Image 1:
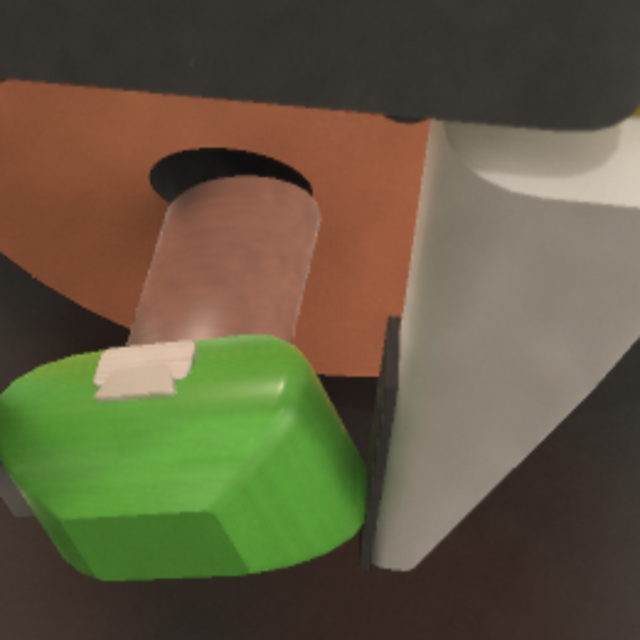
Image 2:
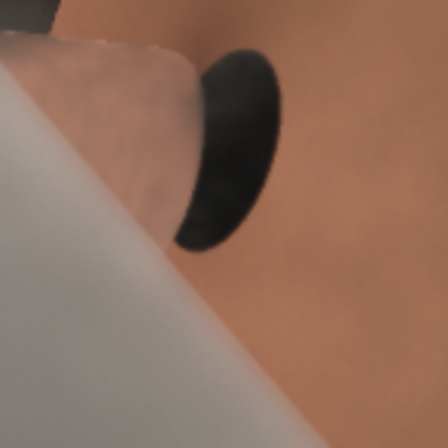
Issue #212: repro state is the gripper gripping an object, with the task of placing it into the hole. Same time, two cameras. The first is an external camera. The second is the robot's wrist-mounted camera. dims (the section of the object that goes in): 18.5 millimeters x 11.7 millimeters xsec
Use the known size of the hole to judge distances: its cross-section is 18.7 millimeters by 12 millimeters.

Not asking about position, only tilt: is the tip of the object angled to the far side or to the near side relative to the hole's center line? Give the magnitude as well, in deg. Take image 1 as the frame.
1° to the near side
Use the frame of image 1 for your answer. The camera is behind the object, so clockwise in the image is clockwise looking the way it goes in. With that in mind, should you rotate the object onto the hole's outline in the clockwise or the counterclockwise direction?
Rotate it in the clockwise direction.
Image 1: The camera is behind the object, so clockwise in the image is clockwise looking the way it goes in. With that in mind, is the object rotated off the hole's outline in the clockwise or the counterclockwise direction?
It's rotated off in the counterclockwise direction.
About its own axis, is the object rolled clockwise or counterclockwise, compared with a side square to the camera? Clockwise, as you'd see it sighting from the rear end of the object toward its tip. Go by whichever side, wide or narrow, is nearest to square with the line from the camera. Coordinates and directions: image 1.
Counterclockwise
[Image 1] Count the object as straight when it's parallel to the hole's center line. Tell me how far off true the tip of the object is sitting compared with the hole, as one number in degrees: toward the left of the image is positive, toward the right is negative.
-5°
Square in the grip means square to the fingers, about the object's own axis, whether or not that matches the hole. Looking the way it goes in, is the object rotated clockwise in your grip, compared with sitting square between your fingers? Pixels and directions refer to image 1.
No
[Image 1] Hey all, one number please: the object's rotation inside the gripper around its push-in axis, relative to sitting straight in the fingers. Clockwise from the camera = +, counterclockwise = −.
-25°
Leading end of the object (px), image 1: (243, 212)
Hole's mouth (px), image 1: (230, 185)
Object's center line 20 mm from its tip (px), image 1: (208, 342)
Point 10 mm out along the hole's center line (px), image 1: (221, 248)
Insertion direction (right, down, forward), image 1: [0.24, -0.66, 0.71]
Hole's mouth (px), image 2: (214, 154)
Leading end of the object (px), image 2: (152, 168)
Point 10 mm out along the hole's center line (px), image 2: (80, 149)
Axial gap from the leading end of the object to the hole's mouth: 4 mm
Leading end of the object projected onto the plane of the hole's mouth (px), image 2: (204, 170)
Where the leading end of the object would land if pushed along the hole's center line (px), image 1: (246, 187)
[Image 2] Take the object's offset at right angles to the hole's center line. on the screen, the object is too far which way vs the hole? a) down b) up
a
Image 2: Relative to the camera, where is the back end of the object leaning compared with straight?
Toward the camera
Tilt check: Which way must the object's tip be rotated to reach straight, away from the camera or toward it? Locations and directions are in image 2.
The tip must be rotated 3° toward the camera.
